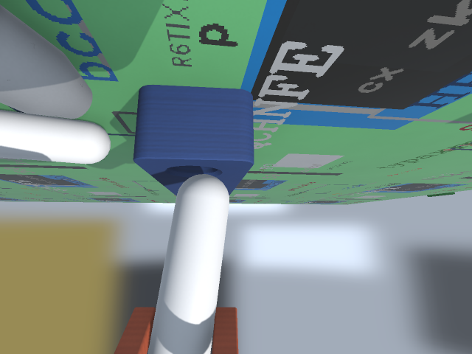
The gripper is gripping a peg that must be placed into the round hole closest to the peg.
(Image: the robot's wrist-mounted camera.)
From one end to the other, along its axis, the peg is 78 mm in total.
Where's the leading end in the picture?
(207, 175)
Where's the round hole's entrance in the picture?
(194, 172)
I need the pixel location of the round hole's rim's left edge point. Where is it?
(168, 171)
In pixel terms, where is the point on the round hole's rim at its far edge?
(194, 177)
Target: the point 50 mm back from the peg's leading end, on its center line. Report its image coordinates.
(189, 291)
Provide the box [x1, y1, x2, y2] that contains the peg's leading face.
[201, 174, 212, 176]
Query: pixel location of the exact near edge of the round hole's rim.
(193, 166)
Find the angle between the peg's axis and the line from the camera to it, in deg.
77°
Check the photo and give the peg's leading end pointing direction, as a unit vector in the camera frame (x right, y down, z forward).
[0.13, -0.96, 0.24]
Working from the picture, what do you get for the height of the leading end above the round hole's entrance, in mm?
3.1 mm
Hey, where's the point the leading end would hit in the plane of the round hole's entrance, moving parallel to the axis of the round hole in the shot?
(207, 169)
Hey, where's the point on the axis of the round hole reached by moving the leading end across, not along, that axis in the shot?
(193, 178)
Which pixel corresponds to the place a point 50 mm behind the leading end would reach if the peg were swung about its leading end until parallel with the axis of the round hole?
(204, 291)
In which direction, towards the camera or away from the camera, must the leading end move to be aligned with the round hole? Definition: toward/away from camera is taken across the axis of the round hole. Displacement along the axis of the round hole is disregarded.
away
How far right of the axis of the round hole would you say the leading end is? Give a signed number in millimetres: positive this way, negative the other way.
+6.2
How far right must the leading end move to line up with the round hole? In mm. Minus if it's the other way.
-6.2
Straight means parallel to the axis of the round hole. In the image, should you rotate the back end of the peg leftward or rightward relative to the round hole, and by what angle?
Rightward, 8°
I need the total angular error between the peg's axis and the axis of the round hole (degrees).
8°
